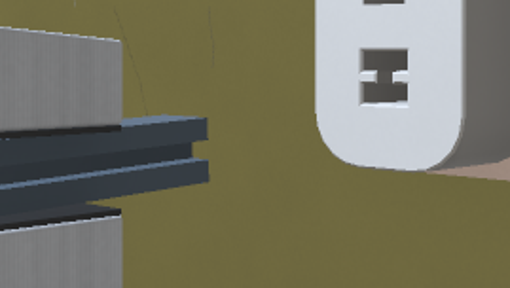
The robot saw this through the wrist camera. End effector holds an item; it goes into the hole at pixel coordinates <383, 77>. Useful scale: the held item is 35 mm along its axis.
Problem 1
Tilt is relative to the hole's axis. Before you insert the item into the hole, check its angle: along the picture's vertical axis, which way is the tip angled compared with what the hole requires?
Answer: Up
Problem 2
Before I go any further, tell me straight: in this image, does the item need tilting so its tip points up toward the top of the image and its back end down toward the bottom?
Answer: No
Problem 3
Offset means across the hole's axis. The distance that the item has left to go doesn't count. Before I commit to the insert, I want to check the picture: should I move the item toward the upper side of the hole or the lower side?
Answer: Move it toward the upper side in the picture.
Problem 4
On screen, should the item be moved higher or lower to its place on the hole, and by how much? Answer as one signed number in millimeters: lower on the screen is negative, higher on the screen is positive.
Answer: +8 mm
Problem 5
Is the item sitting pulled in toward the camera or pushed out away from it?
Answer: Pulled in toward the camera, 3 mm.
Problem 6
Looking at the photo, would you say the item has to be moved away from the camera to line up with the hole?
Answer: Yes
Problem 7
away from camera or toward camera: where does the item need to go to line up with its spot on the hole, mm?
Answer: away from camera, 3 mm
